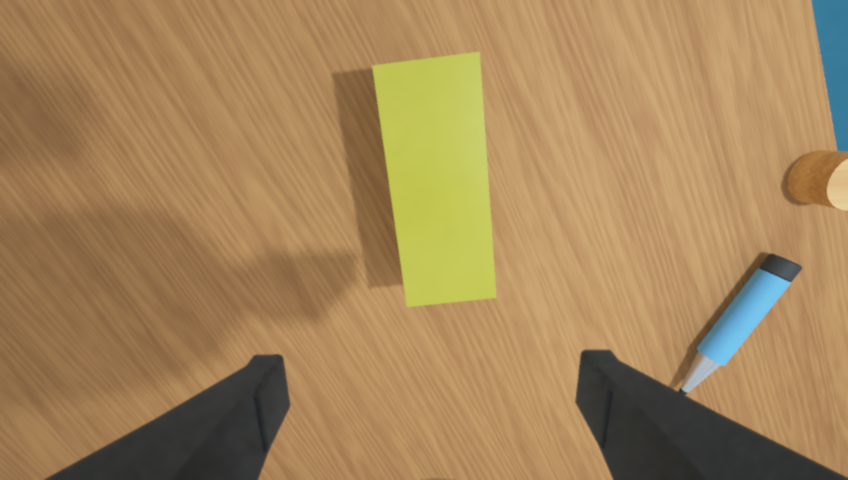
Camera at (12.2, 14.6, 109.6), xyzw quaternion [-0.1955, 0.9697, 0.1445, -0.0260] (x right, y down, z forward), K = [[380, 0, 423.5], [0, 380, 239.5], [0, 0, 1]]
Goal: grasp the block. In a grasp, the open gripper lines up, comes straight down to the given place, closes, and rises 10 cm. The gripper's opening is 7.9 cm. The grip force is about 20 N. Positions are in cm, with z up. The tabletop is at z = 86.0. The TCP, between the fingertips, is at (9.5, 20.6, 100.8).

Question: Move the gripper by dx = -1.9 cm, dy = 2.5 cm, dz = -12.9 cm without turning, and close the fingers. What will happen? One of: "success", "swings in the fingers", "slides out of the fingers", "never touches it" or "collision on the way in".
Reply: success
